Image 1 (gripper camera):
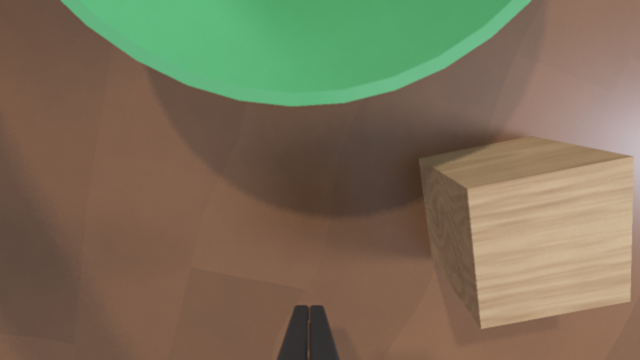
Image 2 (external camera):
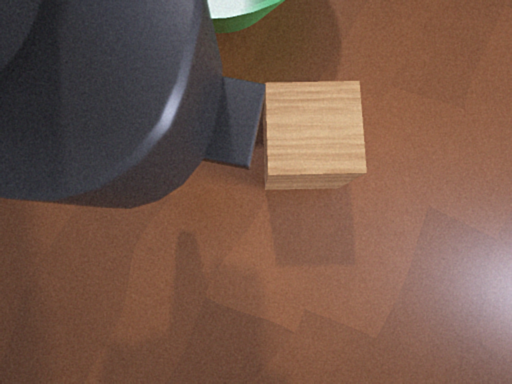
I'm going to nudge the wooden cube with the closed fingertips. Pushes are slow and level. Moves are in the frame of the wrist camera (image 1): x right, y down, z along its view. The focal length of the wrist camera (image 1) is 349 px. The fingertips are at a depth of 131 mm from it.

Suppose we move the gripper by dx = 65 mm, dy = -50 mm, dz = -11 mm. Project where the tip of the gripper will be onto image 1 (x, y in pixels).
(498, 179)

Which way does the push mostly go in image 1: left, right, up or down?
right

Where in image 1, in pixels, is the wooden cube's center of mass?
(509, 219)

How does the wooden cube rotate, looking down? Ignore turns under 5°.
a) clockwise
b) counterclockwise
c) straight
a

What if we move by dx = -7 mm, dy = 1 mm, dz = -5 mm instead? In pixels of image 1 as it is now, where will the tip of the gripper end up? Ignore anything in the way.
(290, 320)

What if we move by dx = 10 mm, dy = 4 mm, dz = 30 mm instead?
(332, 296)

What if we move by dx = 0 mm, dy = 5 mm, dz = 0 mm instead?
(309, 326)

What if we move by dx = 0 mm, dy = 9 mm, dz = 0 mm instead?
(309, 336)

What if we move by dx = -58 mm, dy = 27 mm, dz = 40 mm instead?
(193, 335)

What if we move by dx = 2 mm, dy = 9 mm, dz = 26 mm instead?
(315, 311)
